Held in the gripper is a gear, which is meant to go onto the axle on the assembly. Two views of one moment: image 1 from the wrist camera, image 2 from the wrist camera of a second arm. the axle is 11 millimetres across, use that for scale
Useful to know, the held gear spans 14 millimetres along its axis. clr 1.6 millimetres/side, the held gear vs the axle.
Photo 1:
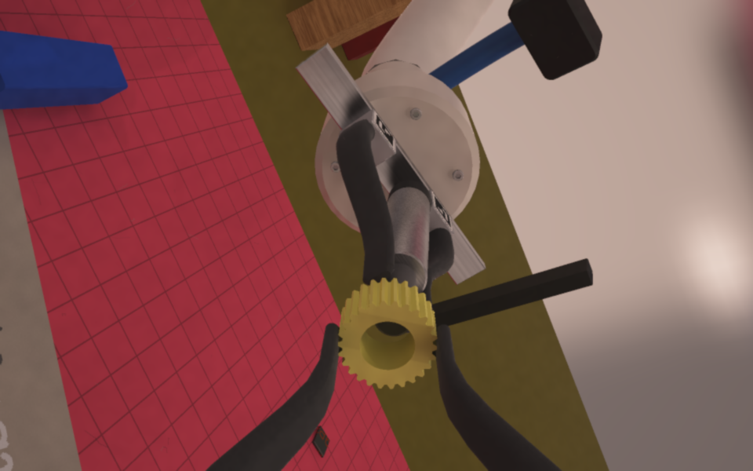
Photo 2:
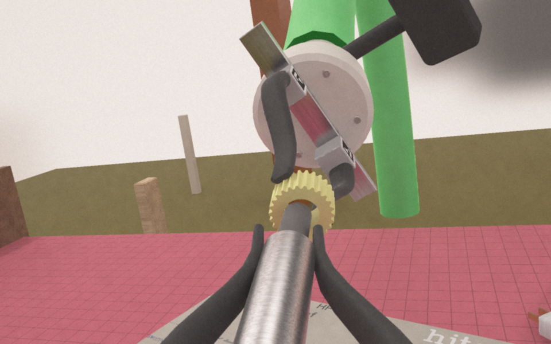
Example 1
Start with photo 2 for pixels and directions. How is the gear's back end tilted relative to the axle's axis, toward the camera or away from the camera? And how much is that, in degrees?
2.9 deg toward
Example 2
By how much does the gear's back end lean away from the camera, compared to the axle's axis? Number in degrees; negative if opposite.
-2.9
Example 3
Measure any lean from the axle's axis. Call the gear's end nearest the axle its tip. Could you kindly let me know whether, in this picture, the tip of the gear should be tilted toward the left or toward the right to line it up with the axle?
The tip should be tilted toward the left.
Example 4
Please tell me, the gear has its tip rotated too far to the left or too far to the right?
Too far to the right.
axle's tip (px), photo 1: [393, 320]
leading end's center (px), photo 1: [387, 320]
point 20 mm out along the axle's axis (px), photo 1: [387, 359]
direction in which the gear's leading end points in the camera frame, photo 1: [0.02, -0.36, 0.93]
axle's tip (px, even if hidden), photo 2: [297, 214]
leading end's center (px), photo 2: [301, 214]
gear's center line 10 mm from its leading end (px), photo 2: [302, 202]
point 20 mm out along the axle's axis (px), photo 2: [302, 192]
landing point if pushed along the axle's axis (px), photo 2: [301, 216]
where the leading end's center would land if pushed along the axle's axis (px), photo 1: [387, 318]
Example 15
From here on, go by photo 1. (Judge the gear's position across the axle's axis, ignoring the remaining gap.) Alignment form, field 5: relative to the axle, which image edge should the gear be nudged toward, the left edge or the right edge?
Right edge
